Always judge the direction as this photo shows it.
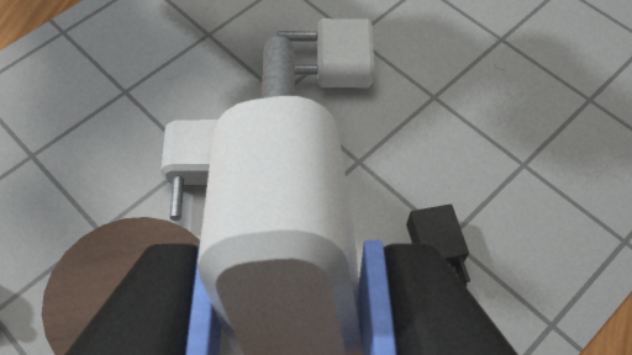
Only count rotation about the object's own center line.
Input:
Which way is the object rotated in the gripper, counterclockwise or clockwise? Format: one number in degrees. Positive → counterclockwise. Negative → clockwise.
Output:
10

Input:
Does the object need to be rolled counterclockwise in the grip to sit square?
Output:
No

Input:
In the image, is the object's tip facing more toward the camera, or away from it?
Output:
Away
